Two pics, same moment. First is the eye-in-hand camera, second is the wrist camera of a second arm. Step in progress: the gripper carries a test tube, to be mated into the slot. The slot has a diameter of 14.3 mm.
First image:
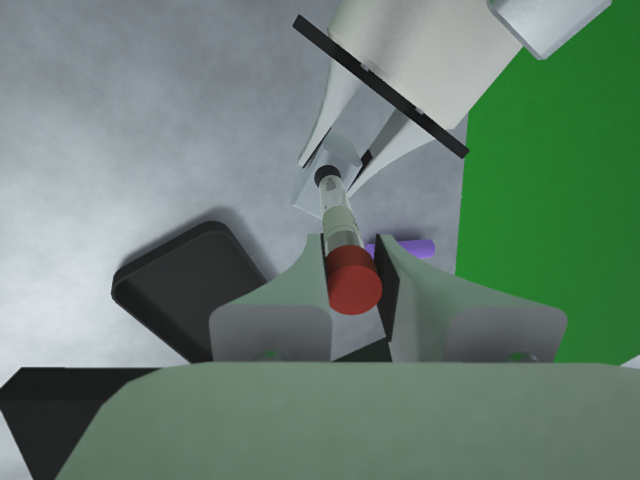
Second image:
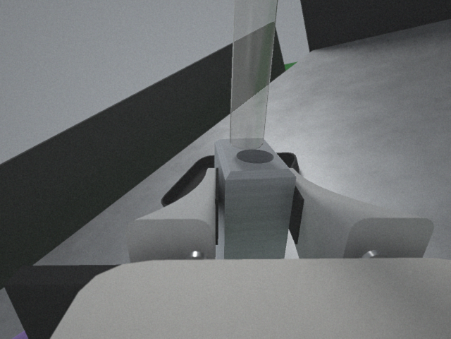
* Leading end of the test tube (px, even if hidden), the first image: (331, 186)
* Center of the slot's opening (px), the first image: (327, 178)
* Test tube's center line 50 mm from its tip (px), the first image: (338, 220)
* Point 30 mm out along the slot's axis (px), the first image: (329, 197)
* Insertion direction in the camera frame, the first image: [-0.01, -0.45, 0.89]
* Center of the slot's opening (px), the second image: (255, 155)
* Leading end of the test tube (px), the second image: (246, 144)
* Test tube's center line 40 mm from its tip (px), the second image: (254, 21)
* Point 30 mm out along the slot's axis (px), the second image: (260, 71)
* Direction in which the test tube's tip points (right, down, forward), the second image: [-0.02, 0.89, 0.46]
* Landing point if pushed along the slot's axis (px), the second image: (245, 154)
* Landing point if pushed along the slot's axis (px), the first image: (330, 184)

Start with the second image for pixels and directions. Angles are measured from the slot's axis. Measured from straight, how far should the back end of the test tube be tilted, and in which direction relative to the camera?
2°, away from the camera

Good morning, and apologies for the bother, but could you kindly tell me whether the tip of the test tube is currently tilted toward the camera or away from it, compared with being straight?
Away

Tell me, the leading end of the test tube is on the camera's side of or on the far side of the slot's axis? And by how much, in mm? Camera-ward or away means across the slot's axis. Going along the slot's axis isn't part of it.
Far side, 1.3 mm

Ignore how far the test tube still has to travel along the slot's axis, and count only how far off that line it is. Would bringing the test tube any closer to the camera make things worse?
No

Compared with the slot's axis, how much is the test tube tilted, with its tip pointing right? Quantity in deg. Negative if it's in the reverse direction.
-1

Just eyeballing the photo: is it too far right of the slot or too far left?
It's too far left.

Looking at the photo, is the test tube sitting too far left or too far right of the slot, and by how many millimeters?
Too far left, 3.6 mm
